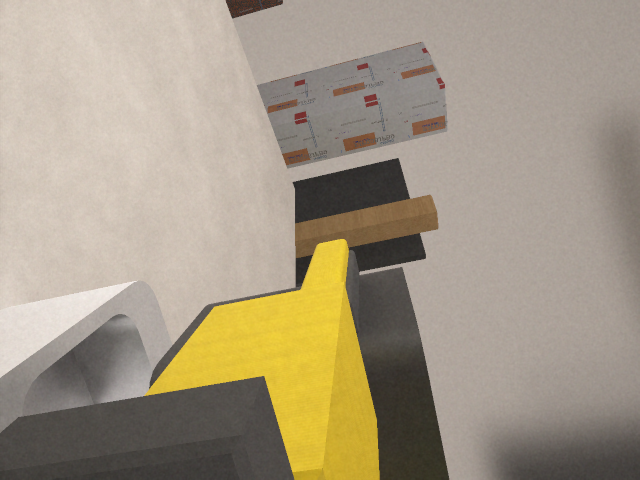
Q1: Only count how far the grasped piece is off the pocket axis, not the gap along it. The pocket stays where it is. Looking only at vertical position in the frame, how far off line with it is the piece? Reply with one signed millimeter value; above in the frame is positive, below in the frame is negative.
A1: -1.2 mm
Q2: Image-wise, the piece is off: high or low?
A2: Low
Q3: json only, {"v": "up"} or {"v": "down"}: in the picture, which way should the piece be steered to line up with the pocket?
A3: {"v": "up"}
